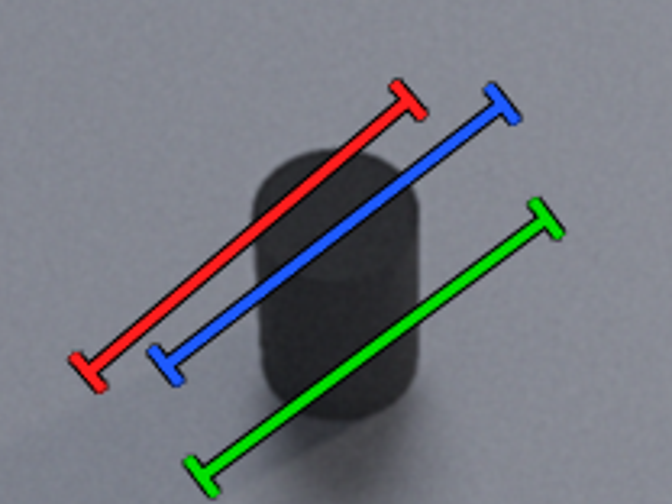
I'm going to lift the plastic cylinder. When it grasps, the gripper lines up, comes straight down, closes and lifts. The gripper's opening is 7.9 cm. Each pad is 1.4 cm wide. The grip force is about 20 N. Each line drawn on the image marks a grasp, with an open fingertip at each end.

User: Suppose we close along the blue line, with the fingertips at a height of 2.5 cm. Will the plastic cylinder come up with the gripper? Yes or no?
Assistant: Yes
